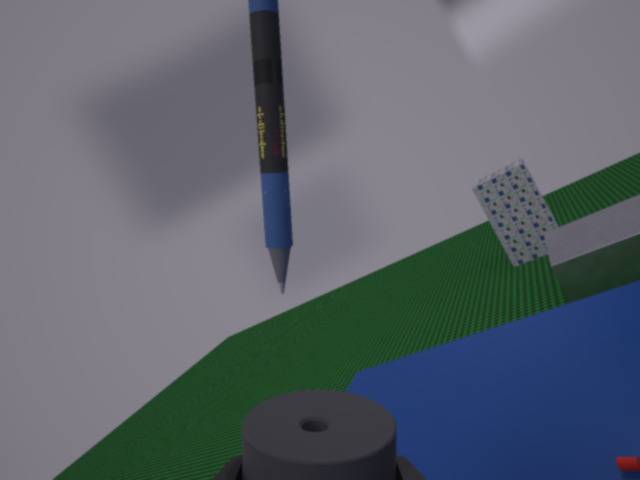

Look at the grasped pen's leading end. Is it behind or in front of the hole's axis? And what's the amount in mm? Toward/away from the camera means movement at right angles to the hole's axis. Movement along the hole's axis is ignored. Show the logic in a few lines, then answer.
Leading end at [282, 293], hole at [314, 424]
Gap along the axis ≈ 50.0 mm
Pushed straight in, it lands at [282, 437]
Its miss has a component of 13.3 px toward the viewer
Scale that way ≈ 1.4 px/mm
Offset = 13.3 / 1.4 = 9.5 mm
Answer: In front, 9.5 mm

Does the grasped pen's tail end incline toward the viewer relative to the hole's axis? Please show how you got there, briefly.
Leading end at [282, 293]
50 mm back along its center line: [272, 142]
If it were straight, that would be at [282, 143]
The difference has a component of 2.4 px toward the viewer
At about 0.53 px/mm, that's 2.4 / 0.53 = 4.5 mm
Its tail end leans asin(4.5 / 50) = 5° that way, so its leading end points away from the viewer
Answer: Yes

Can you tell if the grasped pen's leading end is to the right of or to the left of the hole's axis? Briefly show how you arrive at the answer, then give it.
Leading end at [282, 293], hole at [314, 424]
Gap along the axis ≈ 50.0 mm
Pushed straight in, it lands at [282, 437]
Its miss has a component of 32.3 px to the left
Scale that way ≈ 2.82 px/mm
Offset = 32.3 / 2.82 = 11.5 mm
Answer: Left

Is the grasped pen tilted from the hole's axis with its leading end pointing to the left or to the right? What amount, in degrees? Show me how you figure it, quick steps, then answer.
Leading end at [282, 293]
50 mm back along its center line: [272, 142]
If it were straight, that would be at [282, 143]
The difference has a component of 9.1 px to the left
At about 3.09 px/mm, that's 9.1 / 3.09 = 2.9 mm
Its tail end leans asin(2.9 / 50) = 3° that way, so its leading end points to the right
Answer: Right, 3°

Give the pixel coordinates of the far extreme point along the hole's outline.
[314, 417]

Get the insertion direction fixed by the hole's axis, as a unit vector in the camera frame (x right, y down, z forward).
[0.00, 1.00, 0.06]
